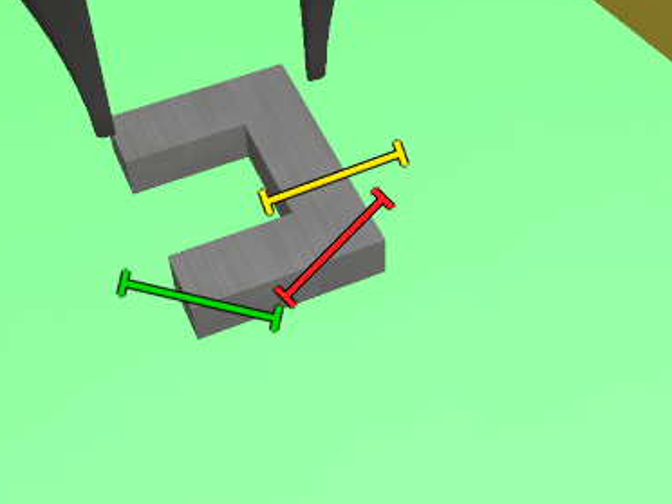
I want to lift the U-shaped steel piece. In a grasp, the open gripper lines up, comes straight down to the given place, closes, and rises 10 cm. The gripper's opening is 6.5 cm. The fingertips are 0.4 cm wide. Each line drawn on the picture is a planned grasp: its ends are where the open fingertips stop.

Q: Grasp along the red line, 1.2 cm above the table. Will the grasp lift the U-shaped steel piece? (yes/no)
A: no
